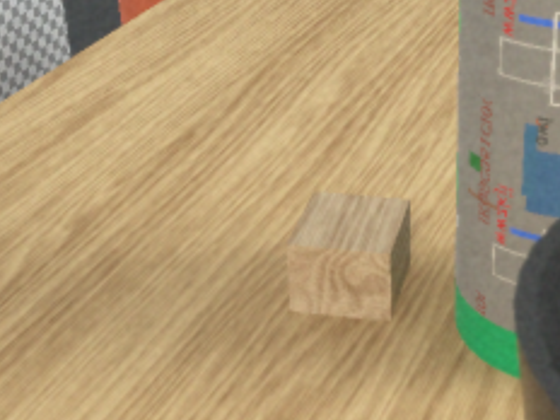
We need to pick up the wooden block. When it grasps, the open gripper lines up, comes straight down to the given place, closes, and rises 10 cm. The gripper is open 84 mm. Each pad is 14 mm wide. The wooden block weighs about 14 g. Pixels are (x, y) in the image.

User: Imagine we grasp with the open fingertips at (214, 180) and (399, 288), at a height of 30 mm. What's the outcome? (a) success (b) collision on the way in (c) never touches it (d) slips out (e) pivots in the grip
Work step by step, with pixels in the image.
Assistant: Way in: clear.
Between the pads: nothing. They close 6 mm short of it.
Answer: c
